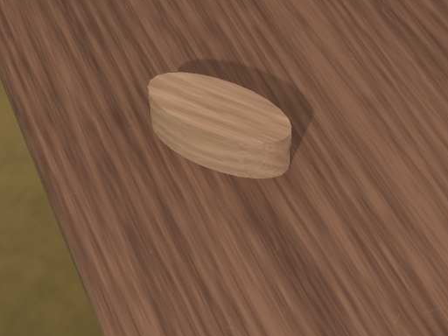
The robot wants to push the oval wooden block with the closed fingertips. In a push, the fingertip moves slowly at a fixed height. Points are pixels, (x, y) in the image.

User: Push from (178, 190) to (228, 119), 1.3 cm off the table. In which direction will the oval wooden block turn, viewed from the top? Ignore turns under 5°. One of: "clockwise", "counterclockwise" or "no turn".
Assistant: no turn
